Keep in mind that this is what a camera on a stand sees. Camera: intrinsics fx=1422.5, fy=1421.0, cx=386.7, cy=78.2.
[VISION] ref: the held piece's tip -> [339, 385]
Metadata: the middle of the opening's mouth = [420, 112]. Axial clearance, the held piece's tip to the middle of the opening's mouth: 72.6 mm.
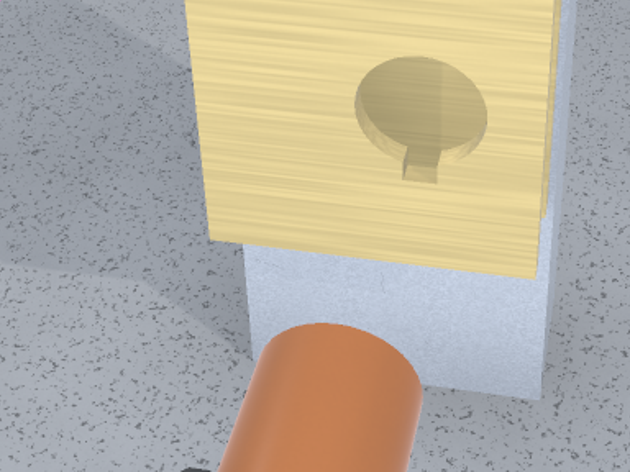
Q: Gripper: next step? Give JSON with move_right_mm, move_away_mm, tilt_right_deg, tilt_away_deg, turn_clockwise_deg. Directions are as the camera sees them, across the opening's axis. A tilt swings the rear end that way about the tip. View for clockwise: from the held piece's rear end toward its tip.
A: {"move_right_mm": 0.0, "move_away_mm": 0.0, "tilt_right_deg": 0, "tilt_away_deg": 0, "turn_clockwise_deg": 0}
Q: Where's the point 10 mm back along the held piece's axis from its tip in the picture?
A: [324, 435]
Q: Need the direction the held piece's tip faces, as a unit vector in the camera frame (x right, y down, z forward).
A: [0.19, -0.56, 0.81]
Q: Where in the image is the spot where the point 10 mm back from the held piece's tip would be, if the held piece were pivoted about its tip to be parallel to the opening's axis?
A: [324, 434]
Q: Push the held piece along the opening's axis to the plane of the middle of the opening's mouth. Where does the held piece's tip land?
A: [420, 112]
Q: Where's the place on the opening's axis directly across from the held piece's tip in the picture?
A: [339, 385]
